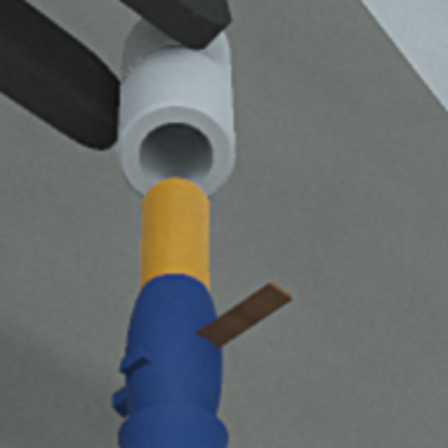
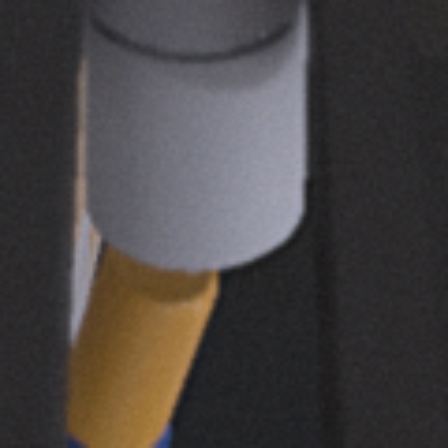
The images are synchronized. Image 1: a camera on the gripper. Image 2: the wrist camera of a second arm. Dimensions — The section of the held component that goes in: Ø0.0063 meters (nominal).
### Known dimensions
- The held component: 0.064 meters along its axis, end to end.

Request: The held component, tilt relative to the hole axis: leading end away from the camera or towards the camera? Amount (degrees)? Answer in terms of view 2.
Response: Towards, 12°

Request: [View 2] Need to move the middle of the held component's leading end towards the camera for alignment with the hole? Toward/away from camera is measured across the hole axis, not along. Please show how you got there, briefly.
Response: View 2: leading end at [163, 262], hole at [194, 205]
View 1: leading end at [175, 198], hole at [176, 156]
Let g be the gap along the axis, d the offset away from view 2's camera, and s the offset to the right in view 2
s ≈ -1.6 mm
In view 2 it looks 2.9 mm out along the axis: 0.8 g - 0.6 d = 2.9
In view 1 it looks 3.9 mm out along the axis: 0.45 g + 0.59 d - 0.67 s = 3.9
Solving: g = 4.6 mm, d = 1.3 mm
=> Yes
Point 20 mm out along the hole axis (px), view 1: [175, 260]
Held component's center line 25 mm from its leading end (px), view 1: [173, 409]
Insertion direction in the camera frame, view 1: [0.01, -0.52, 0.85]
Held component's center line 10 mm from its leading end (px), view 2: [120, 381]
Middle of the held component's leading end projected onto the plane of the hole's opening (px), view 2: [163, 189]
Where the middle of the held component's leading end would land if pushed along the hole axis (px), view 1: [175, 175]

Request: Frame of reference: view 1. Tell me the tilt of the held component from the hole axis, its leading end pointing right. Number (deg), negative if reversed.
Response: 0
